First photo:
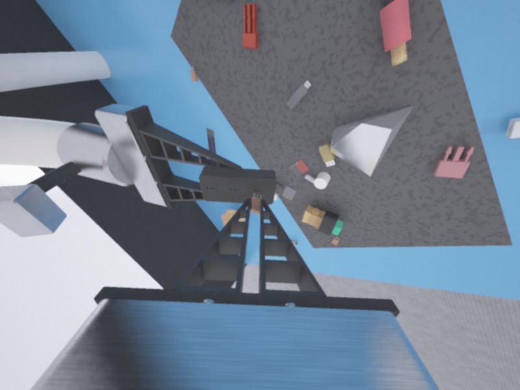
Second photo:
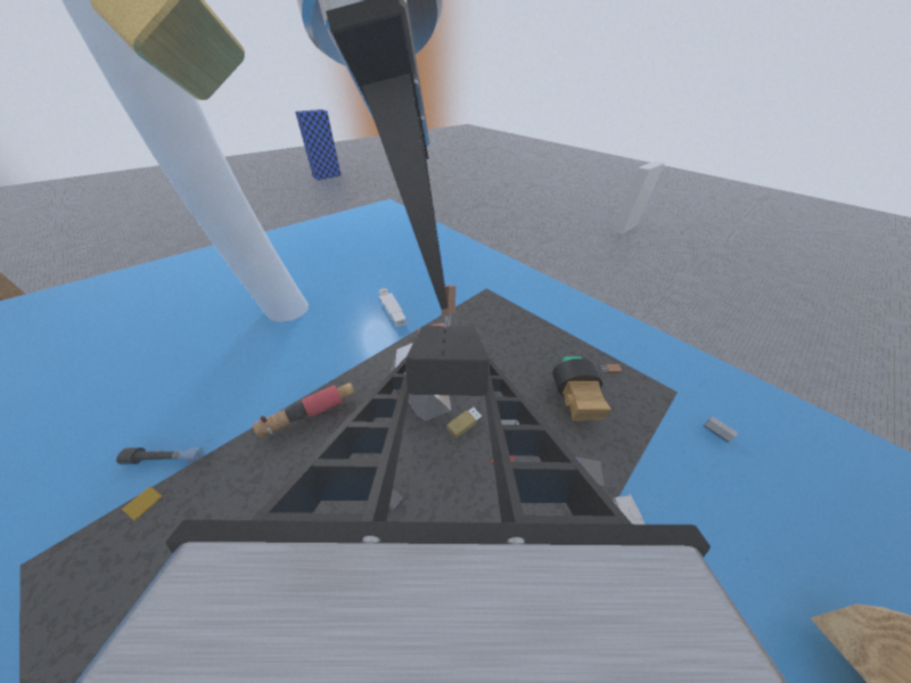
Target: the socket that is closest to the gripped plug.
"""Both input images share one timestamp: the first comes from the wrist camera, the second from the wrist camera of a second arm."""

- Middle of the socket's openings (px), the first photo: (257, 190)
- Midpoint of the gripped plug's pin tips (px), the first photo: (257, 194)
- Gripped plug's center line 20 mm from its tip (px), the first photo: (256, 208)
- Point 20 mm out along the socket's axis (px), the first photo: (257, 205)
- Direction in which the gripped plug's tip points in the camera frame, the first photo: [0.05, -0.68, 0.73]
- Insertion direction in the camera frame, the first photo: [0.02, -0.69, 0.73]
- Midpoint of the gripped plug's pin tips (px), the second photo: (448, 326)
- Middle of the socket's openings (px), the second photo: (445, 331)
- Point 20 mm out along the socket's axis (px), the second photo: (445, 297)
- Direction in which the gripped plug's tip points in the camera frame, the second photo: [-0.03, 0.96, 0.26]
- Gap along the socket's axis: 3 mm
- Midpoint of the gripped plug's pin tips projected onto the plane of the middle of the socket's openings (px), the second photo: (448, 331)
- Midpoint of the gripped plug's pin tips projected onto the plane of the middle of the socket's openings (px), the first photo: (257, 192)
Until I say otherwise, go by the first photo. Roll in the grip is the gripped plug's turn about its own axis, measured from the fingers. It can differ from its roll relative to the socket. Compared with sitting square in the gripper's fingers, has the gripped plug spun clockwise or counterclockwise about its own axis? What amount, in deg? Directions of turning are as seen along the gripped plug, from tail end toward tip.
Can't tell exactly from this view: probably between 38° clockwise and 8° clockwise. I'd look again from closer, or from another side.
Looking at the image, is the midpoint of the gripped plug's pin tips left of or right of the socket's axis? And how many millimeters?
0 mm
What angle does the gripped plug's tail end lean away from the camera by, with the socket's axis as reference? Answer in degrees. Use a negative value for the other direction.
0
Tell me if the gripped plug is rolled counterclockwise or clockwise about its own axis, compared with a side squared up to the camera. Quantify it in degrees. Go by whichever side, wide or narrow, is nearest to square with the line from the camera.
Can't tell exactly from this view: probably between 40° clockwise and 1° counterclockwise. I'd look again from closer, or from another side.
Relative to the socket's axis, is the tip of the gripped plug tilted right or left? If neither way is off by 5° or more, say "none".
none
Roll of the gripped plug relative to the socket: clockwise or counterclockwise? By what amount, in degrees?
Hard to tell from this view: somewhere between 33° clockwise and 3° clockwise. A closer look or another angle would help.
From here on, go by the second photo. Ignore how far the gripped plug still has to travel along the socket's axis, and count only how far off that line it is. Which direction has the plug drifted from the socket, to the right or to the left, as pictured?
It has drifted to the right.
